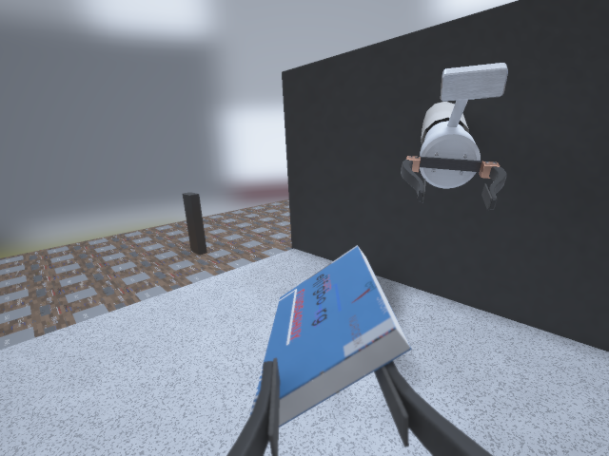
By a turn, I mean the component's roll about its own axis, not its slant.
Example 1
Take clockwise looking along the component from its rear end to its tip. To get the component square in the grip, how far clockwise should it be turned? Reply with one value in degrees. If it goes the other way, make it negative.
31
